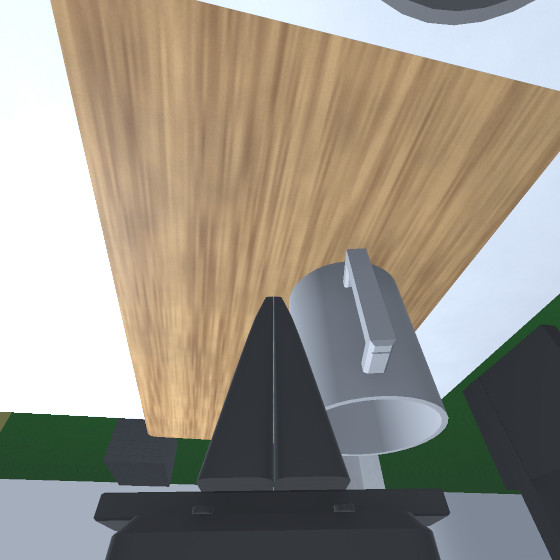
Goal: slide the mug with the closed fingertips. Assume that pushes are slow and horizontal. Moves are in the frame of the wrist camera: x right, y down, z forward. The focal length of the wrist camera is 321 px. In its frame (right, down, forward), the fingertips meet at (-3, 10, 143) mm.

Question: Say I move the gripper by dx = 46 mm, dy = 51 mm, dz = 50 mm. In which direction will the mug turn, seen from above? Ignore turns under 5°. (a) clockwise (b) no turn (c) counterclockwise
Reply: b
